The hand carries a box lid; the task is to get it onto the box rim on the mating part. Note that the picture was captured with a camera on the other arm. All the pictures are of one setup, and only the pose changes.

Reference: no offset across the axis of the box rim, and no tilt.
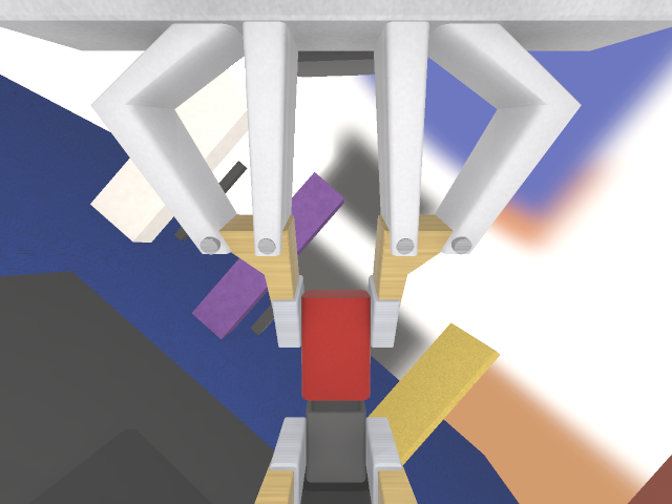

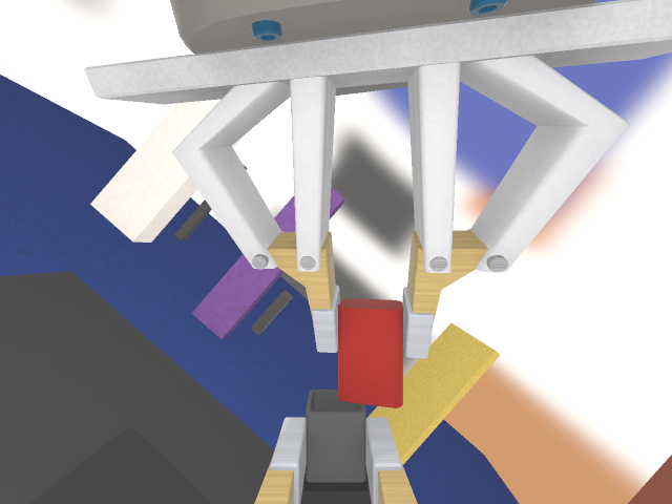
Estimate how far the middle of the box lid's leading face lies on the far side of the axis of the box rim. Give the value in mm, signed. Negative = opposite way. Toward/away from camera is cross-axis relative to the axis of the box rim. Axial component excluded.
5.9
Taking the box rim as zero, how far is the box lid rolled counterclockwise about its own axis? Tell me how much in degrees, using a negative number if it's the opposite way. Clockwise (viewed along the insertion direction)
-12
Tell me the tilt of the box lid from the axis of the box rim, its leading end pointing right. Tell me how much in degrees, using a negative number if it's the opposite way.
0
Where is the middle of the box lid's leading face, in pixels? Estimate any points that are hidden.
(370, 391)

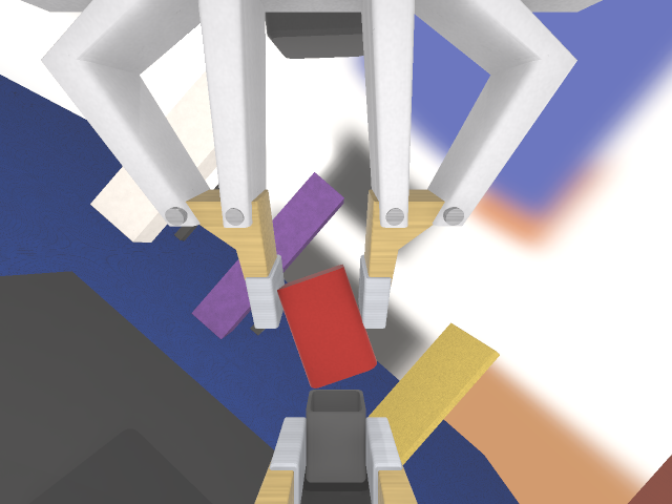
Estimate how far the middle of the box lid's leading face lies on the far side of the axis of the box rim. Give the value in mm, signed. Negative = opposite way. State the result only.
-2.2
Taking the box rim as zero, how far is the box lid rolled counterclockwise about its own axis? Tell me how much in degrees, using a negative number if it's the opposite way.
0
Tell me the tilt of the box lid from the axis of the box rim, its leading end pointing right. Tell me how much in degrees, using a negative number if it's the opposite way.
19
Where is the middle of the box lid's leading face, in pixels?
(343, 366)

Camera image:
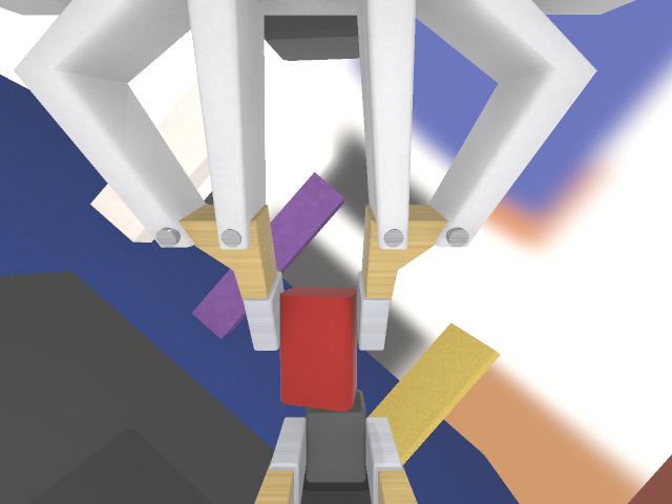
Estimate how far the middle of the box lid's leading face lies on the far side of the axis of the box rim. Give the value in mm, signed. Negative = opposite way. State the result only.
-6.6
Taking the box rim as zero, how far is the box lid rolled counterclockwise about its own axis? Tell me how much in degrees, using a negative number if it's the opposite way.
-11
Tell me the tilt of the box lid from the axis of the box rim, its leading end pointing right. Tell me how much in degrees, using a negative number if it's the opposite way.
0
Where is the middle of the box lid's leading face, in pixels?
(320, 392)

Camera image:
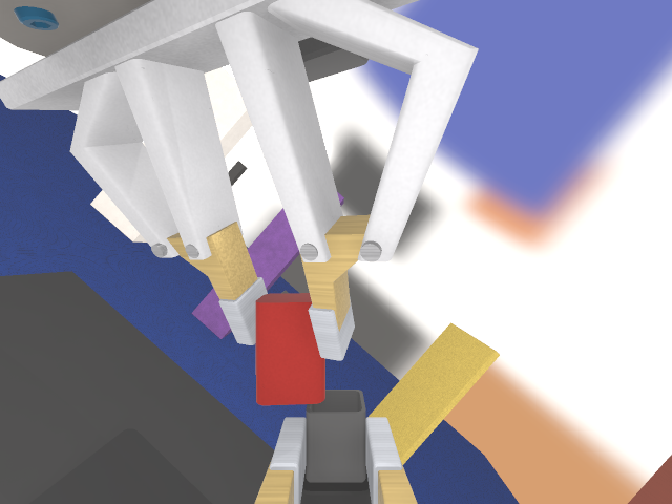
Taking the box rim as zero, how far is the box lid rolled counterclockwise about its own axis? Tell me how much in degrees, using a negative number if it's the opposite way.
3
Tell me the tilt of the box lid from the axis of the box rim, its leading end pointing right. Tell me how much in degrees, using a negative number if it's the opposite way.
0
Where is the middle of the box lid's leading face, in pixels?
(293, 390)

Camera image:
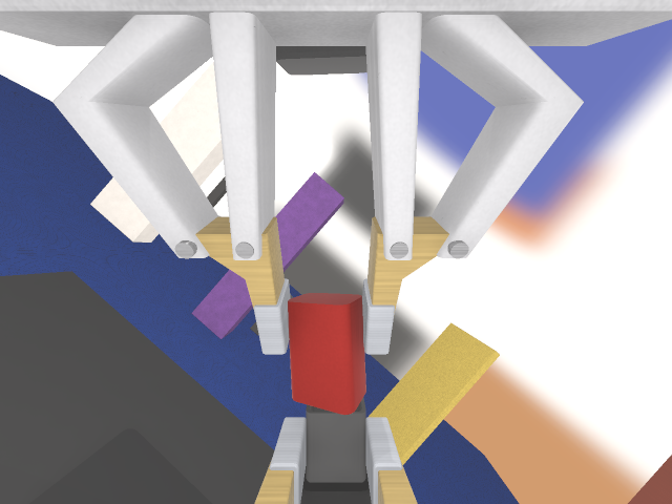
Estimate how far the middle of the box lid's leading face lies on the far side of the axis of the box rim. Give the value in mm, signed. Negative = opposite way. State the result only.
-2.7
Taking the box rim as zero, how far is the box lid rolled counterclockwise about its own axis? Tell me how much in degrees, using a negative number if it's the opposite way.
-26
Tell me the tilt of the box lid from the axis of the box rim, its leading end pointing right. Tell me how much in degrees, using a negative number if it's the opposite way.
3
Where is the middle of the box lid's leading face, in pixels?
(329, 394)

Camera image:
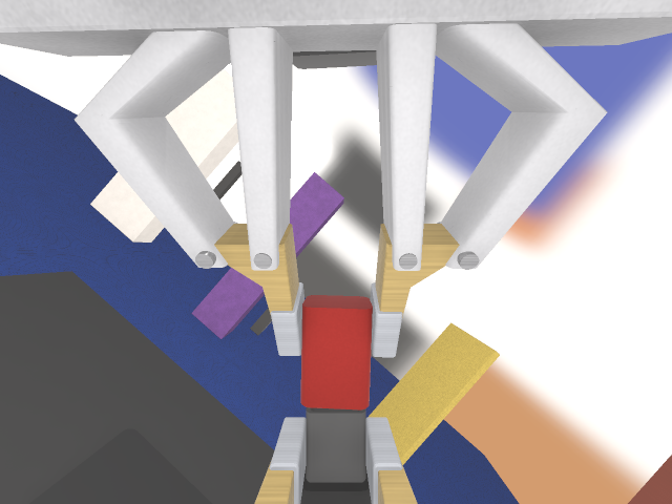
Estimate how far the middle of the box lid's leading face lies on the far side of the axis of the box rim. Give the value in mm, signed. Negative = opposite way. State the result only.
0.0
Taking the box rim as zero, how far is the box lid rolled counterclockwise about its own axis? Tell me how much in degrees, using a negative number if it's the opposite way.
-2
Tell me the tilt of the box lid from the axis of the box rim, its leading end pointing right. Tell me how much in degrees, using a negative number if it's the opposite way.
-1
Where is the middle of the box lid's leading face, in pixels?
(335, 393)

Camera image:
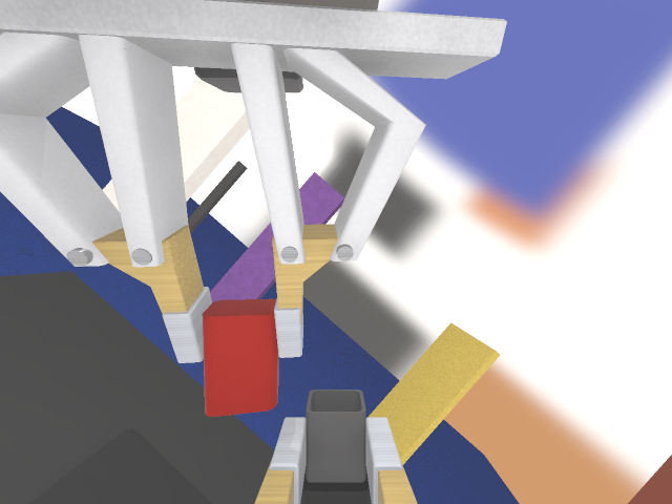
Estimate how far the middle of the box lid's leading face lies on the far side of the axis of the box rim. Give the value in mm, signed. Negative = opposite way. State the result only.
6.4
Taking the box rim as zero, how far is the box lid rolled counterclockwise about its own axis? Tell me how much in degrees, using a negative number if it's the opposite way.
11
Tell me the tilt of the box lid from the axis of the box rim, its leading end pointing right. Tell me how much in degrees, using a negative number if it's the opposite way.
-1
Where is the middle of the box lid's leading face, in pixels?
(244, 397)
